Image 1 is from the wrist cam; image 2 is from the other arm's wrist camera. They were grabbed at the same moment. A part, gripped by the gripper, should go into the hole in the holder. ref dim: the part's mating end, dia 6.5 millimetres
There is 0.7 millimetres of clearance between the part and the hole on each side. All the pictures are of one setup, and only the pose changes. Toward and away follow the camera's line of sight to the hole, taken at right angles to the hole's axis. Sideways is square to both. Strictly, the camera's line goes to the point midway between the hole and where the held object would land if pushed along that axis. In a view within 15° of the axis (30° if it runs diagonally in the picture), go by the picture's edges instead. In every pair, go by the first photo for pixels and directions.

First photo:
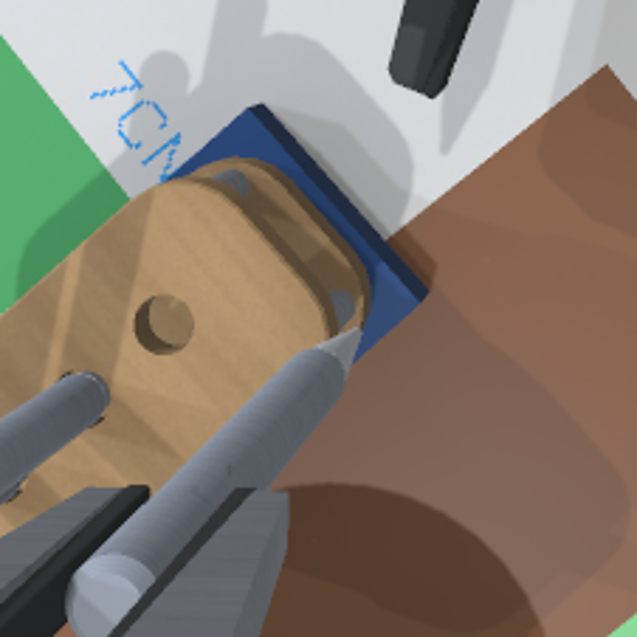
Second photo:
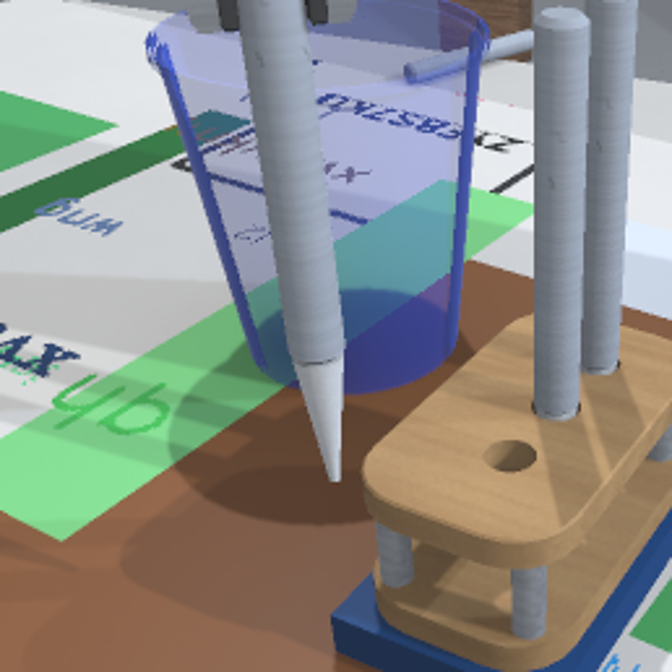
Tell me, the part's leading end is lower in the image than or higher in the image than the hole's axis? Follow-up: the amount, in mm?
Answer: 0 mm
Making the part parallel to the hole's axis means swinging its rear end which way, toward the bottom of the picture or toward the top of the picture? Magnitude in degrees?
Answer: 0°
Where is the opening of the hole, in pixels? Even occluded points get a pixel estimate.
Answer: (163, 325)
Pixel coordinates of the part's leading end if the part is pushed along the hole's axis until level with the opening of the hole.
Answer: (360, 328)

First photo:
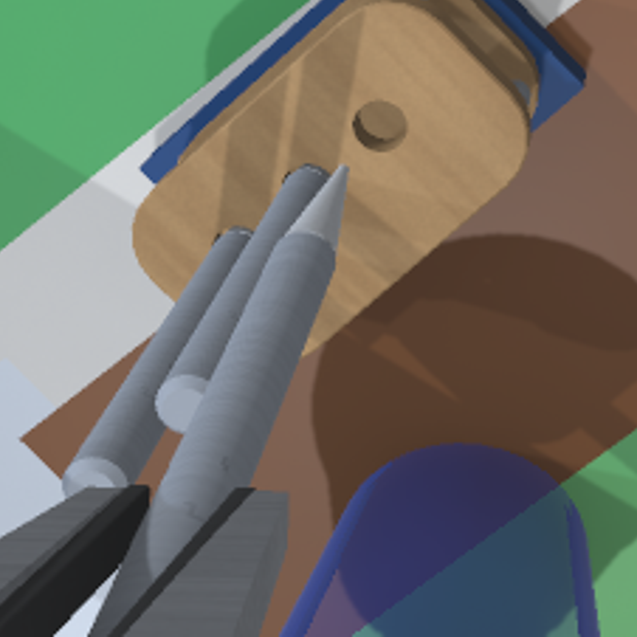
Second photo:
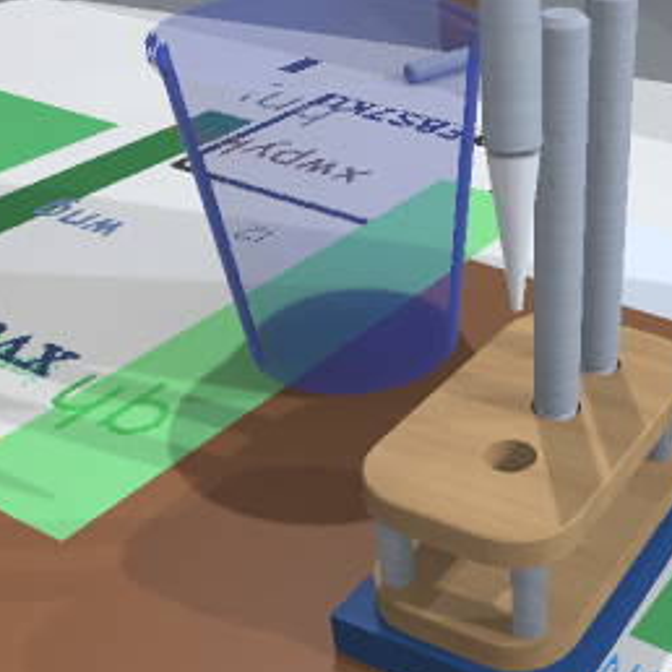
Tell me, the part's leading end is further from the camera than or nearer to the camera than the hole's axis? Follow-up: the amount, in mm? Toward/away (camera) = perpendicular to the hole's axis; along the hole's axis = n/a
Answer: 4 mm nearer
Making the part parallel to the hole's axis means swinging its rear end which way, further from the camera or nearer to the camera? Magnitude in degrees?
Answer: 6° nearer
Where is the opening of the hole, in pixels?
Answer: (380, 126)
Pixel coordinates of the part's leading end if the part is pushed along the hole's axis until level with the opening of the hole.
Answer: (380, 97)

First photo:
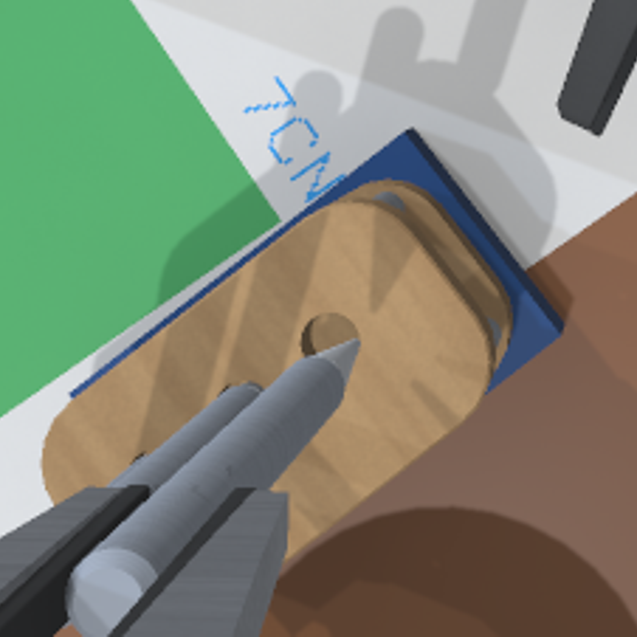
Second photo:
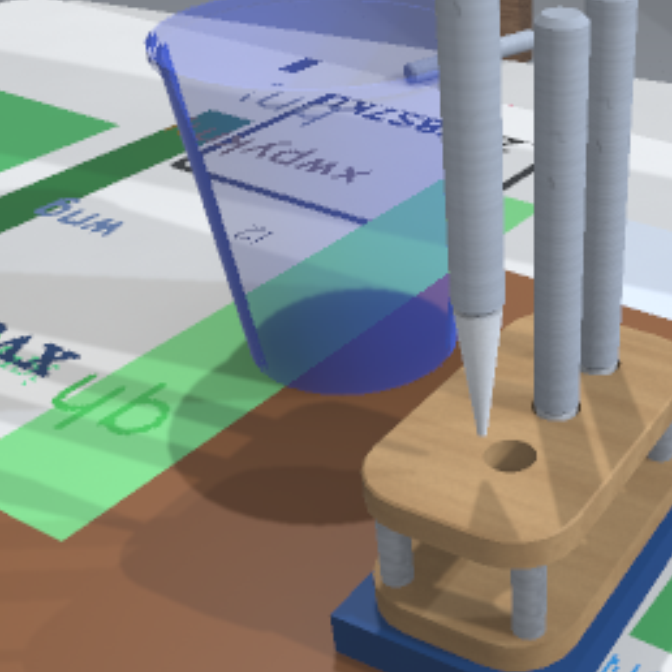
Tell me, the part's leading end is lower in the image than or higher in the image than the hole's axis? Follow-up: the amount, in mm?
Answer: 1 mm higher
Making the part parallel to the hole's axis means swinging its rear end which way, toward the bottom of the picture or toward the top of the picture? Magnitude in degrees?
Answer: 0°
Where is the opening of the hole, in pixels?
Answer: (330, 342)
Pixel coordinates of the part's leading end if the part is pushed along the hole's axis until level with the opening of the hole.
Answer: (366, 332)

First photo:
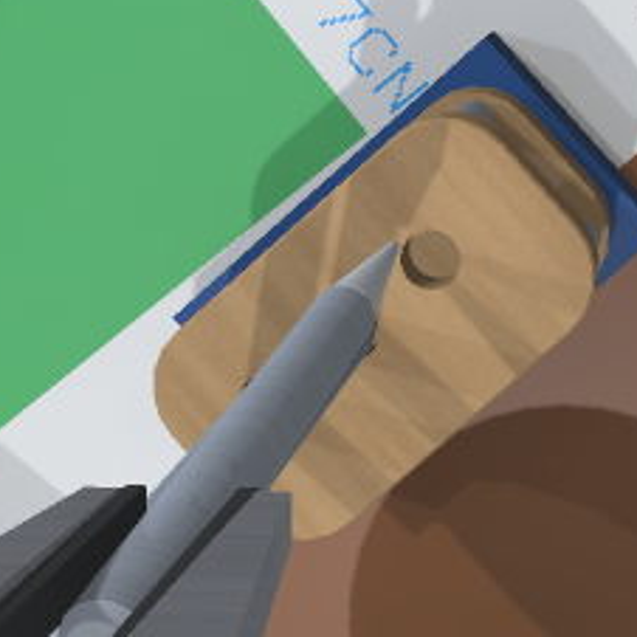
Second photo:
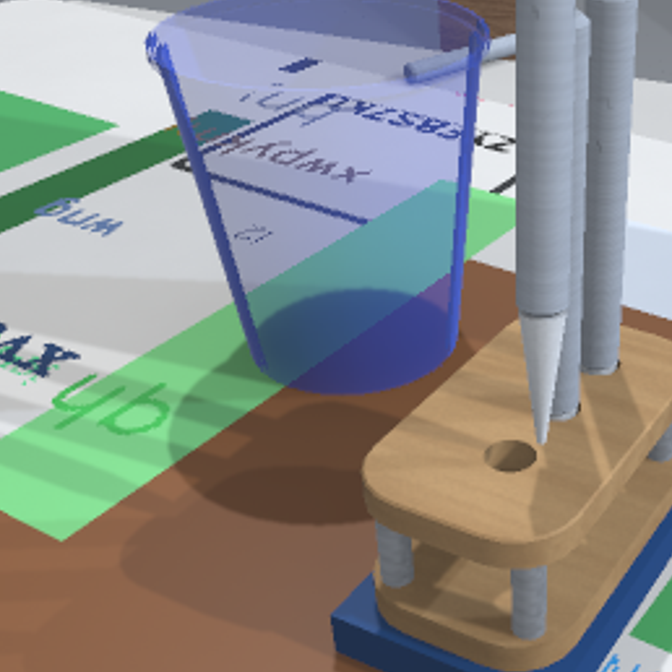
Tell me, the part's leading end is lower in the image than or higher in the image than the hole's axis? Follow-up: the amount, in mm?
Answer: 3 mm higher
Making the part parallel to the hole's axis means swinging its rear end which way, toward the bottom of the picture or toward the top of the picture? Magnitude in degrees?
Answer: 6° up
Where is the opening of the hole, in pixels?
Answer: (430, 259)
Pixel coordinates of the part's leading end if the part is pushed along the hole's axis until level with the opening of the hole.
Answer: (401, 237)

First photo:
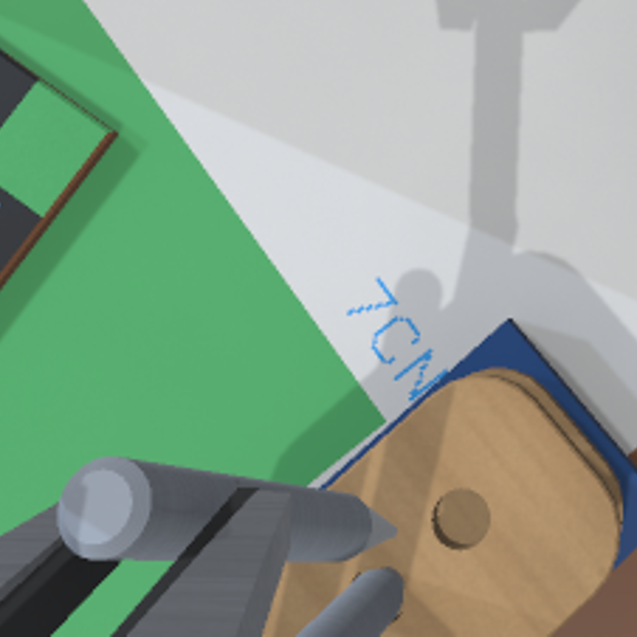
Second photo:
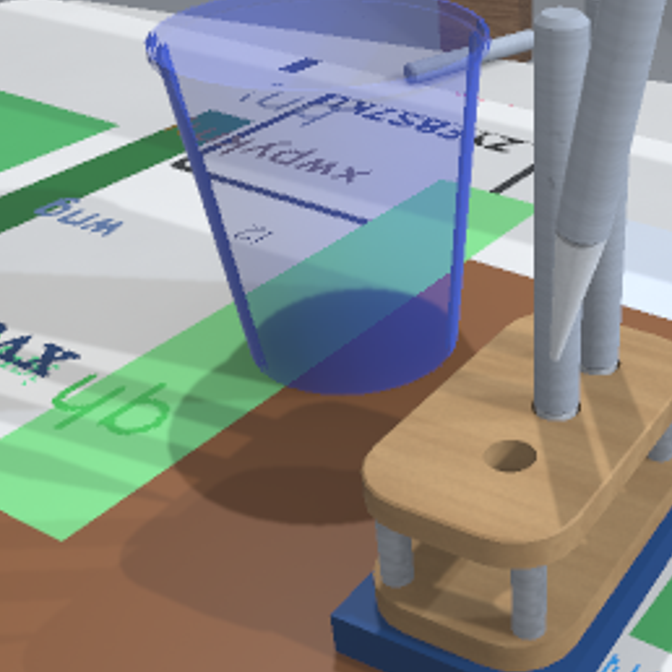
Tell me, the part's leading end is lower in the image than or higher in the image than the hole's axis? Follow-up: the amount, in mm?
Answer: 1 mm higher
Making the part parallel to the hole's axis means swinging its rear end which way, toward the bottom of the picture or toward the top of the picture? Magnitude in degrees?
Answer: 10° down
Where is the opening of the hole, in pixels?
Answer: (461, 519)
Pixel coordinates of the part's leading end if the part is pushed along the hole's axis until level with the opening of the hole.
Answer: (413, 512)

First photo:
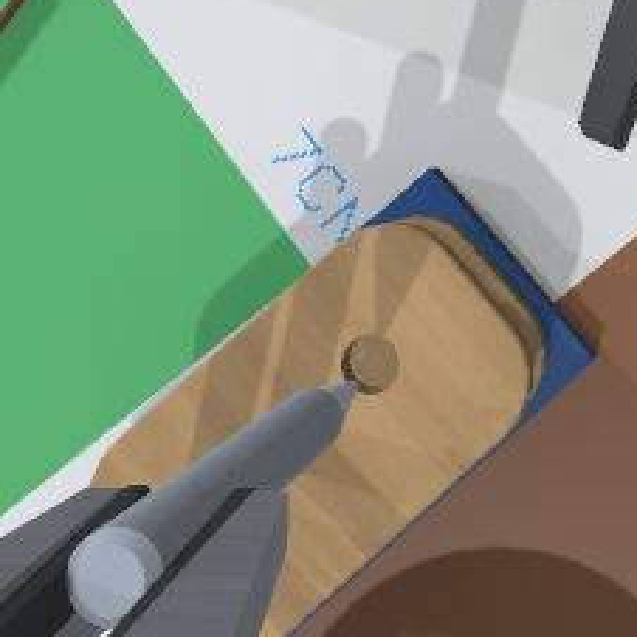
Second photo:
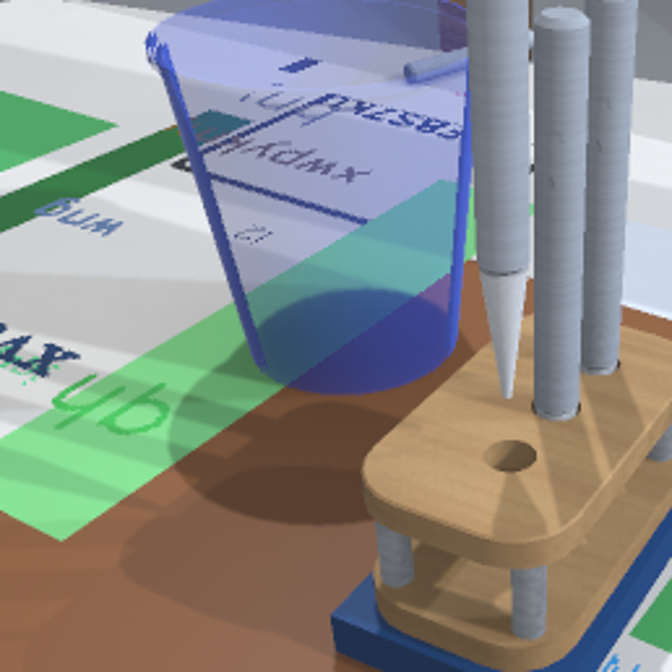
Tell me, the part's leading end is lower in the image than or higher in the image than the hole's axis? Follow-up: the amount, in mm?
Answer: 1 mm lower
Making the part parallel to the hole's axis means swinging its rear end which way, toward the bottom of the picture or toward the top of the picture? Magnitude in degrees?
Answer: 1° up
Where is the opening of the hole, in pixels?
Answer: (370, 364)
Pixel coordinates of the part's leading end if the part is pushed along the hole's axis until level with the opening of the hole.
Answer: (369, 374)
